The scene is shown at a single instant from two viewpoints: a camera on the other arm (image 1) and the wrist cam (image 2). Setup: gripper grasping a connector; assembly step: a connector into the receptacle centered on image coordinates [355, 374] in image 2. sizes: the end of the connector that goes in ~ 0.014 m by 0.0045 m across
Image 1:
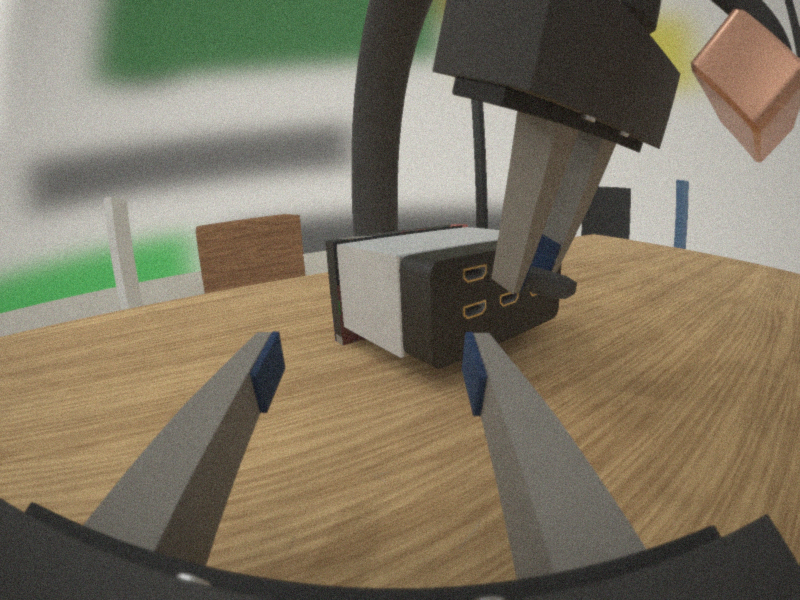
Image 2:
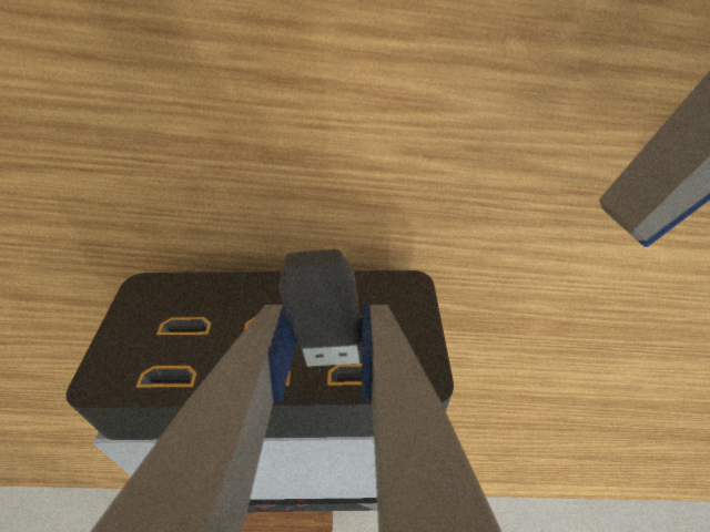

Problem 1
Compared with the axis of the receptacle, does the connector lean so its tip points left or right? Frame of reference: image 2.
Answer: Right
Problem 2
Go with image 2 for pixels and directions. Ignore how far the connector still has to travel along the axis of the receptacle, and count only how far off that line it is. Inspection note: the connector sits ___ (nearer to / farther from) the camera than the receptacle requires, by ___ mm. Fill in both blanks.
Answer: Nearer to, 2.3 mm
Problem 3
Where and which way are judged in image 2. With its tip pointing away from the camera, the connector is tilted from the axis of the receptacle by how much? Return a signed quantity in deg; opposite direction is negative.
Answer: -6.1
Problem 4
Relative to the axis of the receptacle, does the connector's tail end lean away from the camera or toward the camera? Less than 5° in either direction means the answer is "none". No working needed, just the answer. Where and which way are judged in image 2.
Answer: Away
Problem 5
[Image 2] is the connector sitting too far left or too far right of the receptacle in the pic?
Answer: too far left
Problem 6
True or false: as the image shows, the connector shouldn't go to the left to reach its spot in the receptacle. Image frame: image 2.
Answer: True
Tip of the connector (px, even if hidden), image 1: (503, 270)
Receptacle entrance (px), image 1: (475, 273)
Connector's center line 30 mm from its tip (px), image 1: (560, 287)
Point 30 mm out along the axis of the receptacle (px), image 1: (526, 284)
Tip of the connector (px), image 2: (333, 358)
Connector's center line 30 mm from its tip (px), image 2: (316, 275)
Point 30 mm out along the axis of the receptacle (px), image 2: (355, 311)
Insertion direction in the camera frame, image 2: [0.00, 0.70, 0.71]
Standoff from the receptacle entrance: 12.7 mm
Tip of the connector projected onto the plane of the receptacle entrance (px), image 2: (335, 381)
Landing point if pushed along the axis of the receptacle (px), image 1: (483, 266)
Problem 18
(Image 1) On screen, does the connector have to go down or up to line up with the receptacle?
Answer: Down
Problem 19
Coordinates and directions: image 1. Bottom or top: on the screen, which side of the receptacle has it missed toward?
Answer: top
